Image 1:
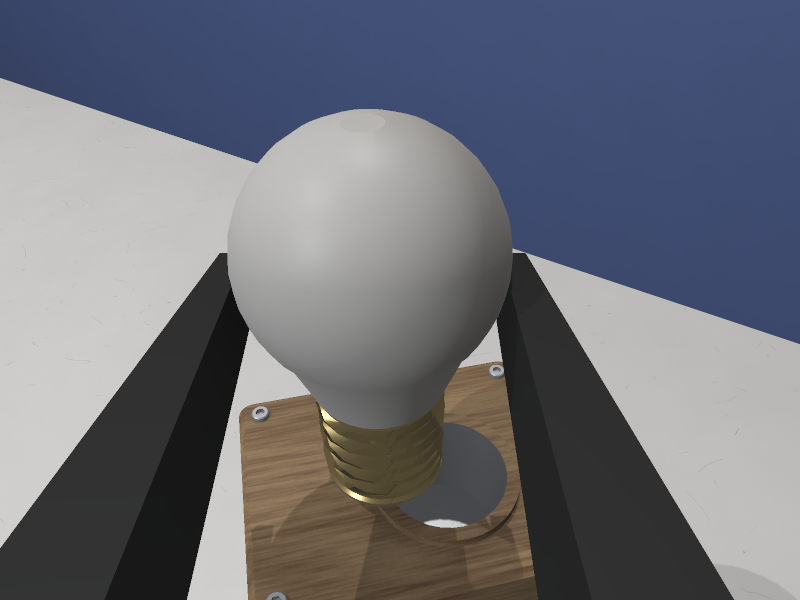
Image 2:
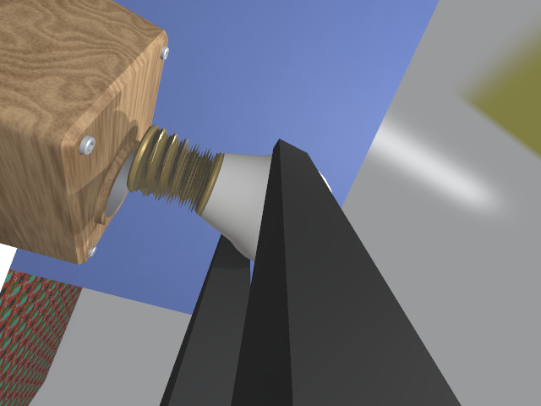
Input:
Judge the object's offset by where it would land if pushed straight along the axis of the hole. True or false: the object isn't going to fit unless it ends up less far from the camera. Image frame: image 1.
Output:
True
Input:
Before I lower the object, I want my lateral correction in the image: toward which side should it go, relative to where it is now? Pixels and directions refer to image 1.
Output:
The right.
